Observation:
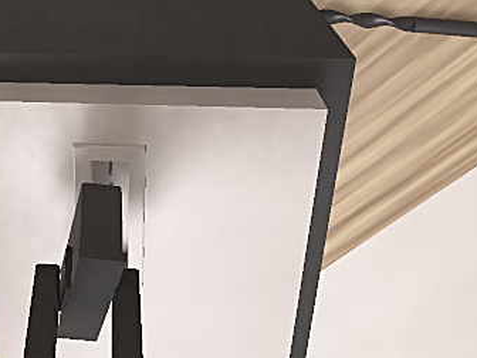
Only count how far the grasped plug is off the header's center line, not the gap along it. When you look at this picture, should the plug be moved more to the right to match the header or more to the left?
right
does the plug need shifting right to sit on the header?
yes
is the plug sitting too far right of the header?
no
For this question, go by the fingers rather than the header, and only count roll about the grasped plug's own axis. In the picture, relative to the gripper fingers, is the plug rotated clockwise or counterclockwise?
It's rotated clockwise.
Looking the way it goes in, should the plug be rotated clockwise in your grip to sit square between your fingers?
No
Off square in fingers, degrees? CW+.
+7°
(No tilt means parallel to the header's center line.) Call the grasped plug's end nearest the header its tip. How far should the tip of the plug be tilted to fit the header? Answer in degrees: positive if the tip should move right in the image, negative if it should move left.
+6°
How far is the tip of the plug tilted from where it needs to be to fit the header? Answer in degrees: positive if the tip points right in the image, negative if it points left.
-6°
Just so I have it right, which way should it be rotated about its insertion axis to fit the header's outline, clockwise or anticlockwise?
Anticlockwise
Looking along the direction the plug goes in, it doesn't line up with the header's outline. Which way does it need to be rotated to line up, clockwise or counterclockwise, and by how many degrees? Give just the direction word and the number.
counterclockwise 11
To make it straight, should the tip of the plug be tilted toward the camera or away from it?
The tip should be tilted 19° away from the camera.
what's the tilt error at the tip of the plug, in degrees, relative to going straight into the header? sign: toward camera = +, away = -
+19°
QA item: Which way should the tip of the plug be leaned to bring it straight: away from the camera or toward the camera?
The tip should be leaned 19° away from the camera.
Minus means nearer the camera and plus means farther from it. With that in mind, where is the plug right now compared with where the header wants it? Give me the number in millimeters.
-3.9 mm
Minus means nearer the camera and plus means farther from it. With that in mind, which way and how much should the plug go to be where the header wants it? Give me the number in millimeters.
+3.9 mm
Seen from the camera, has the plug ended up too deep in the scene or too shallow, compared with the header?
Too shallow
